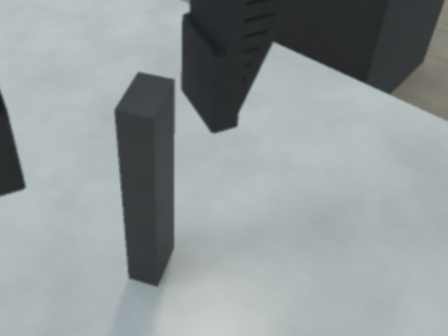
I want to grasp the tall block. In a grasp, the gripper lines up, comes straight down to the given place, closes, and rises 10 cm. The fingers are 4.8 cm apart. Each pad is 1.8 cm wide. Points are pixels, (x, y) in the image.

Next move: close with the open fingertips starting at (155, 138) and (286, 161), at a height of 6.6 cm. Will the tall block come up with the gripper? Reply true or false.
false
